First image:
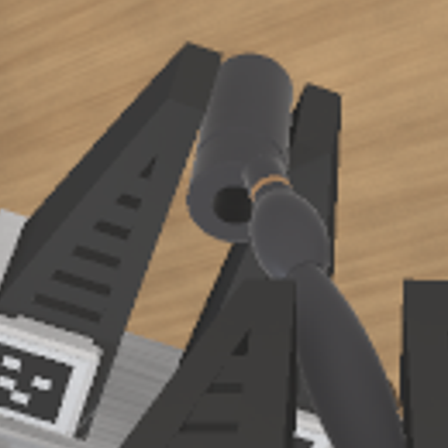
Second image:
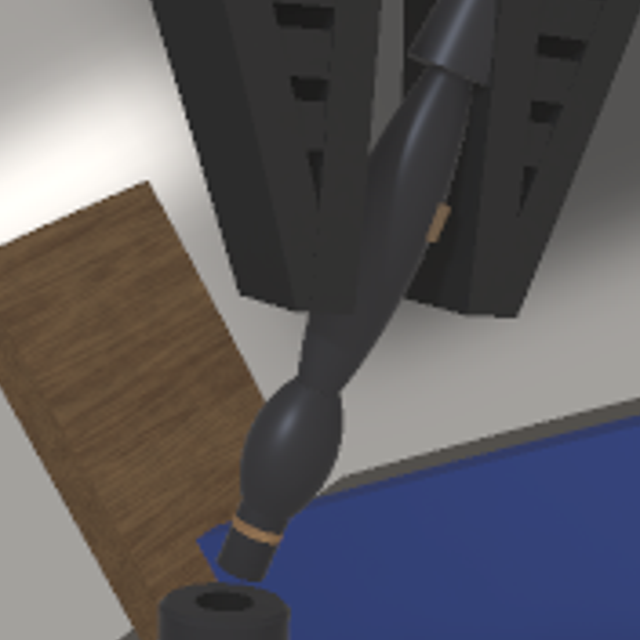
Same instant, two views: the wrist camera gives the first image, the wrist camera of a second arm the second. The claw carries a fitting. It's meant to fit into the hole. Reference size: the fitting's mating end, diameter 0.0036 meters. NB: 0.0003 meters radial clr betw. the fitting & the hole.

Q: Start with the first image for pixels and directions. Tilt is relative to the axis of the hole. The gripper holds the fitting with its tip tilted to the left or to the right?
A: The tip is tilted to the left.
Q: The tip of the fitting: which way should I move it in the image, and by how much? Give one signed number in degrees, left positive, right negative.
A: -17.9°
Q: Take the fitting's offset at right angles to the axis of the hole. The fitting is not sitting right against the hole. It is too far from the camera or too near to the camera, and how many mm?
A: Too near to the camera, by 4.4 mm.
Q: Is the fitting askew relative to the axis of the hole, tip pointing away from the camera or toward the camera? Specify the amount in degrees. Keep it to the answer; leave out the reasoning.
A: 6.6° toward
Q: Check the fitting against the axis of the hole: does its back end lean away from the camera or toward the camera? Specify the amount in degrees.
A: 6.6° away
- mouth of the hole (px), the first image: (234, 205)
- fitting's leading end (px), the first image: (262, 170)
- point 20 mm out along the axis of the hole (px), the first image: (216, 339)
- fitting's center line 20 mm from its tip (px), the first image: (324, 327)
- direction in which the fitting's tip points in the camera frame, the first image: [-0.26, -0.71, 0.65]
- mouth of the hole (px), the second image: (224, 601)
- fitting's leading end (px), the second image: (239, 570)
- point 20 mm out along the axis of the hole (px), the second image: (237, 304)
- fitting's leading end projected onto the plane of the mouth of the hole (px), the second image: (239, 580)
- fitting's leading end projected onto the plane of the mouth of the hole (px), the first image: (262, 166)
